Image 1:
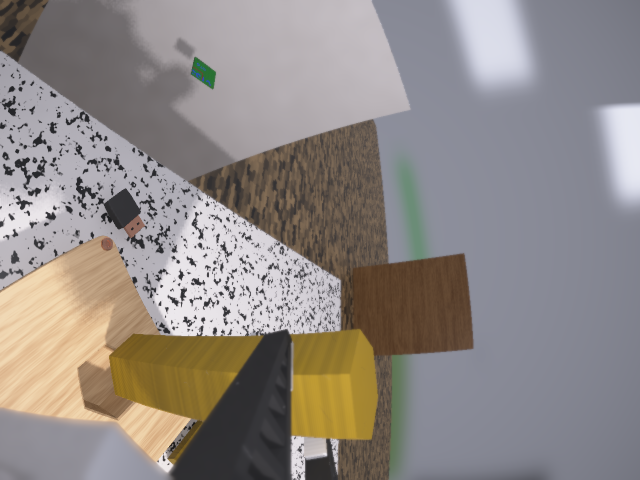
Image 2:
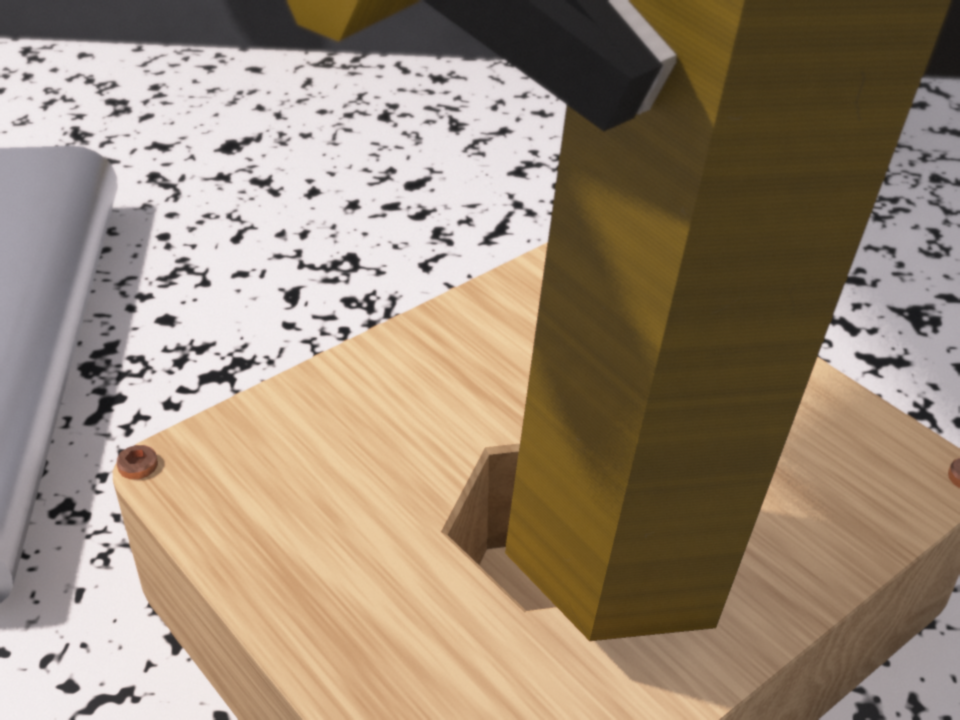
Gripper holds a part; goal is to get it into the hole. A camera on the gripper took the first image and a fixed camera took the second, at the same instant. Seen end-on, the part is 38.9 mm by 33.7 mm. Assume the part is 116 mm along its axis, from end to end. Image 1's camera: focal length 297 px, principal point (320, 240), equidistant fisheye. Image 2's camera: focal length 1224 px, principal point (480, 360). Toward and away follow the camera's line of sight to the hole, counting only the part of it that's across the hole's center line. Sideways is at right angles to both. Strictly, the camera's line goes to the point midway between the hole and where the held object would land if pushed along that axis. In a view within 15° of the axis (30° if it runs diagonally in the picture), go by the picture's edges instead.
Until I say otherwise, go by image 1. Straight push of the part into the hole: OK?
Not yet. Swing the part's back end 4.5° down in the image and 3.1° towards the camera, pivoting on its tip. Shift the part 12.1 mm down in the image and 8.7 mm towards the camera. Then slide it straight in.
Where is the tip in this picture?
(138, 370)
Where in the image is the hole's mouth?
(111, 383)
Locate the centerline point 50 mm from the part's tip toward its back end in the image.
(206, 381)
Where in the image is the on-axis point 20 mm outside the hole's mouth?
(128, 391)
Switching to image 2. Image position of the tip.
(626, 542)
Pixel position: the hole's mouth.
(565, 517)
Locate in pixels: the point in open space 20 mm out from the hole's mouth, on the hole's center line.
(572, 432)
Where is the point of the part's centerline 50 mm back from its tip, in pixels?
(685, 310)
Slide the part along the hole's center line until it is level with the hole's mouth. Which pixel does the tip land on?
(621, 575)
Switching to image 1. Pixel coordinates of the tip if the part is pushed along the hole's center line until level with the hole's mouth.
(130, 367)
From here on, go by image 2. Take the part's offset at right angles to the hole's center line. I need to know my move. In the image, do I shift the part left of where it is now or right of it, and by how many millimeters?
Left of it, 10.2 mm
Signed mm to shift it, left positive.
10.2 mm
